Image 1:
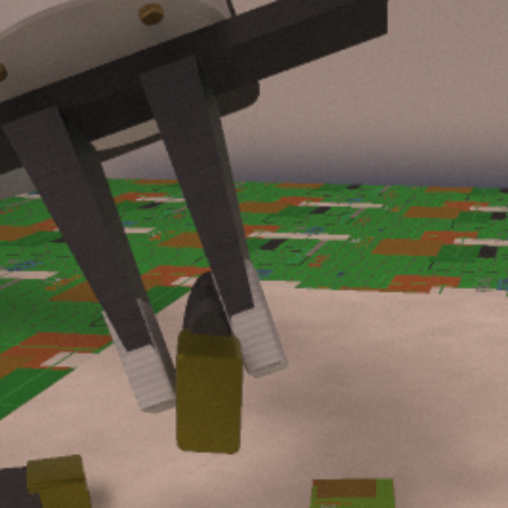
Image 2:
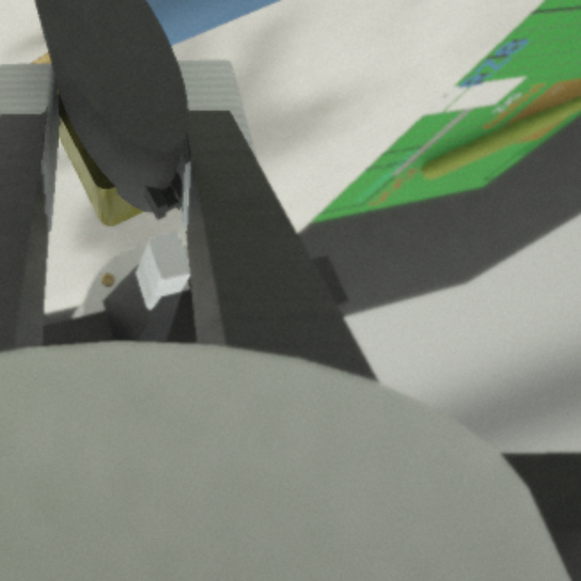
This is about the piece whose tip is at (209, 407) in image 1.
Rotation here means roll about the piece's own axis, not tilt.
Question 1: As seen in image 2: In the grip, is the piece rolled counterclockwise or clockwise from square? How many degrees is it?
25° counterclockwise
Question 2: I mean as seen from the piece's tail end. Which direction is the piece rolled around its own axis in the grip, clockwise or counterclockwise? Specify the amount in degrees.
25° counterclockwise
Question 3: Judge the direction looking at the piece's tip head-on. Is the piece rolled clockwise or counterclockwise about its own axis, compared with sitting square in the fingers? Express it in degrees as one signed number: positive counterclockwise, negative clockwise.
-25
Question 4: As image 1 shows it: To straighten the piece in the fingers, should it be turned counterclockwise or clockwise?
Counterclockwise
